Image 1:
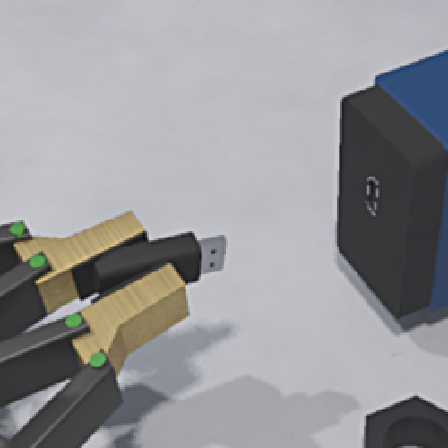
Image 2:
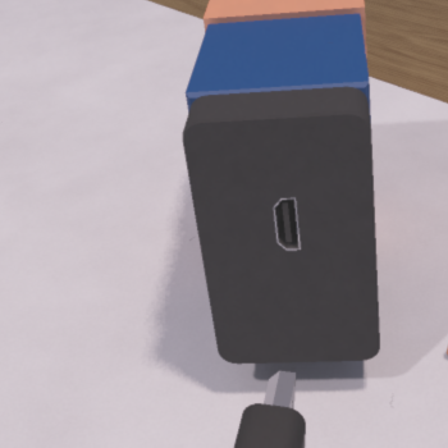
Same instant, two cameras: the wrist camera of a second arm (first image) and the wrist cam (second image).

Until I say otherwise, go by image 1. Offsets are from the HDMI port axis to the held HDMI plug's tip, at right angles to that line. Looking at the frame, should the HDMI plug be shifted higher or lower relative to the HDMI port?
Lower
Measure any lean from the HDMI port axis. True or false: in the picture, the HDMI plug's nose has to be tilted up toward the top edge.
True
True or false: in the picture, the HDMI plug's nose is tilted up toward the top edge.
False
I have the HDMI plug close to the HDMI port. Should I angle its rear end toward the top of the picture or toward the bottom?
Bottom
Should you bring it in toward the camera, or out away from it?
Out away from it
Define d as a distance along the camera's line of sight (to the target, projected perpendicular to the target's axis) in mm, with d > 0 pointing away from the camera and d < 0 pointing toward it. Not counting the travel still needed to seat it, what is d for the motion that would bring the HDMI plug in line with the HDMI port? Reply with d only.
3.6
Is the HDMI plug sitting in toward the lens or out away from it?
in
